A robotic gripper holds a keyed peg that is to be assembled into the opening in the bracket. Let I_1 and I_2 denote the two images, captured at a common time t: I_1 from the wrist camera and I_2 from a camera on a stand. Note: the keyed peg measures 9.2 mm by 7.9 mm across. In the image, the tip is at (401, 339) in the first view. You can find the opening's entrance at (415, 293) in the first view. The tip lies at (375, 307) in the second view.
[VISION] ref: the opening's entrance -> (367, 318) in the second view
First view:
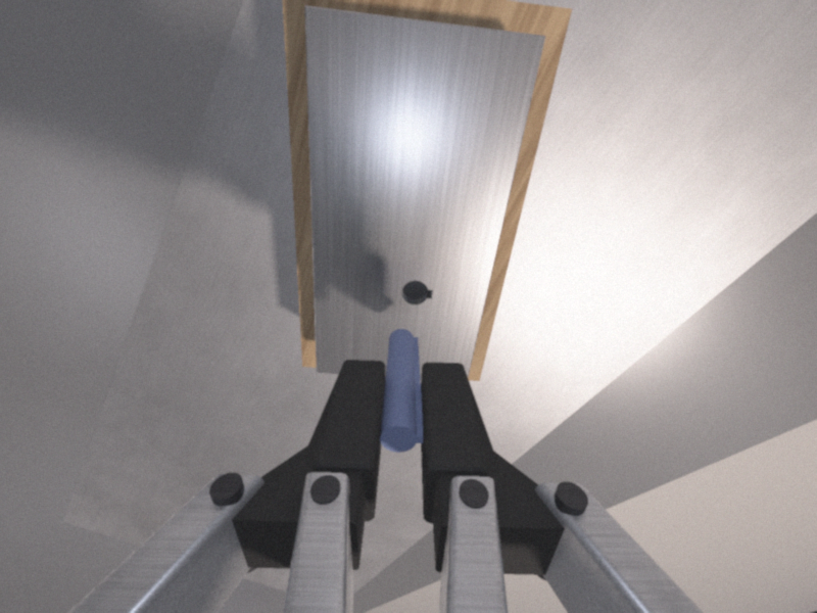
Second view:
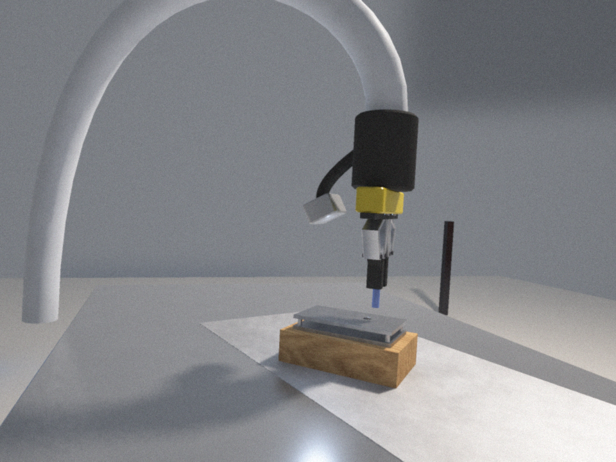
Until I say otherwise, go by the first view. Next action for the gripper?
Turn the keyed peg 3.9° clockwise, as seen from its rear end. Move the keyed peg 0.0045 m to the right and 0.0096 m nearer to the camera. Then guide it straight in.
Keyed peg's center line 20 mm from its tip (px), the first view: (400, 380)
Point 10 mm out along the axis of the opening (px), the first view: (415, 306)
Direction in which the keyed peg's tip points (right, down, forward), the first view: [0.00, -0.46, 0.89]
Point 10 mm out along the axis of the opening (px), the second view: (367, 309)
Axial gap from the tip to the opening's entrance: 0.0147 m
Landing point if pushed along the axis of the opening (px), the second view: (374, 320)
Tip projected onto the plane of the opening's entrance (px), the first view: (402, 317)
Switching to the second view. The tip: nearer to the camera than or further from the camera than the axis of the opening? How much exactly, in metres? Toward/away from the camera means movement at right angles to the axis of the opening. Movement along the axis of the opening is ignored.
0.0065 m nearer
